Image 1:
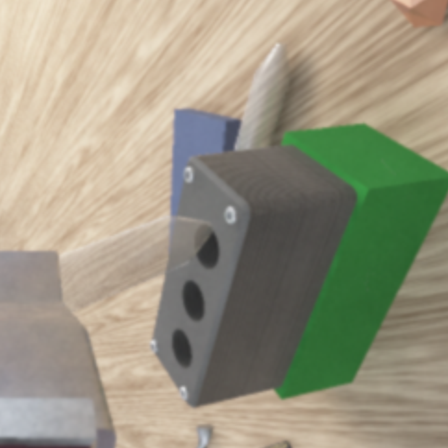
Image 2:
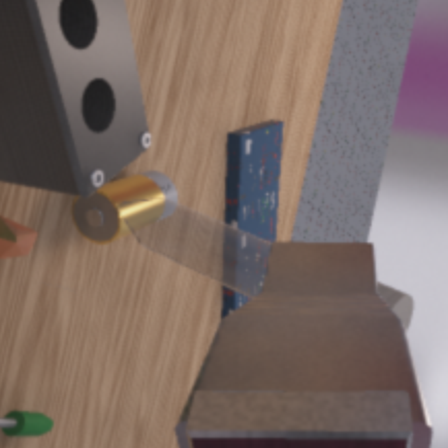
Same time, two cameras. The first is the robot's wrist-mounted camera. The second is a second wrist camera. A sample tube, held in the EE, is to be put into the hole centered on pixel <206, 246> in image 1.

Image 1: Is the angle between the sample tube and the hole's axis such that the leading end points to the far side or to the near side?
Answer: far side
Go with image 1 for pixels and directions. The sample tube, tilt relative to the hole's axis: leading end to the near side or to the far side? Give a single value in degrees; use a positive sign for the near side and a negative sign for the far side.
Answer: -14
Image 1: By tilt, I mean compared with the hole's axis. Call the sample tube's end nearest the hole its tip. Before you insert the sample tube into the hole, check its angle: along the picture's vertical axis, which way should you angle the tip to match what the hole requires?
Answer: Down
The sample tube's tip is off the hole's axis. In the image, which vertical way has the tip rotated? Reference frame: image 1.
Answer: Up
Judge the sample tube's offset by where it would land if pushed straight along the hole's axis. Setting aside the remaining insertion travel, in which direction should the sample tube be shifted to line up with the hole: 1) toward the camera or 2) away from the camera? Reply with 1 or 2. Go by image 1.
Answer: 2
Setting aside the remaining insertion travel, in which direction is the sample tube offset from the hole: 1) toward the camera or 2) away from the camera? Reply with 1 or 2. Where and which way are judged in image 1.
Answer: 1
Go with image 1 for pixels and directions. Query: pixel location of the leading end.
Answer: (208, 227)
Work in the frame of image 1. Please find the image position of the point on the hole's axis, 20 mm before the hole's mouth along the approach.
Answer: (151, 255)
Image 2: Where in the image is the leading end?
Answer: (123, 208)
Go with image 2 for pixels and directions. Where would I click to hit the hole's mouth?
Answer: (99, 105)
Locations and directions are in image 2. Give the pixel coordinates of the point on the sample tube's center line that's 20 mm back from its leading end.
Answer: (176, 231)
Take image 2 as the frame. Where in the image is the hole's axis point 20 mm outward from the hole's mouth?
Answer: (163, 115)
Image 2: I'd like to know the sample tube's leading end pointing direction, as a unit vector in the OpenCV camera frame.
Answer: [-0.84, -0.35, 0.41]
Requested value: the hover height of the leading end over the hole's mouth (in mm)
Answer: 13.9
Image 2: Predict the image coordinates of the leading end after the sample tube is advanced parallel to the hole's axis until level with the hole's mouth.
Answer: (78, 199)
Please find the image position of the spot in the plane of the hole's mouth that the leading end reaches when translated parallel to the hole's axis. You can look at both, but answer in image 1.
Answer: (250, 221)
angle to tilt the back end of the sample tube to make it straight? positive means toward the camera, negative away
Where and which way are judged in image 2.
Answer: -14°
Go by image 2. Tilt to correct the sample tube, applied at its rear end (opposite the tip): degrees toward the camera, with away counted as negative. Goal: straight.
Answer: -14°
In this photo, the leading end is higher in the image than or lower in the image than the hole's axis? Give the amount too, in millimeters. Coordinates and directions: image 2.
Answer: 26.8 mm lower
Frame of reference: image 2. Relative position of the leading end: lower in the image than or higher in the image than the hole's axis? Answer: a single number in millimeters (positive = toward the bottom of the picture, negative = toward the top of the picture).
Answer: 26.8
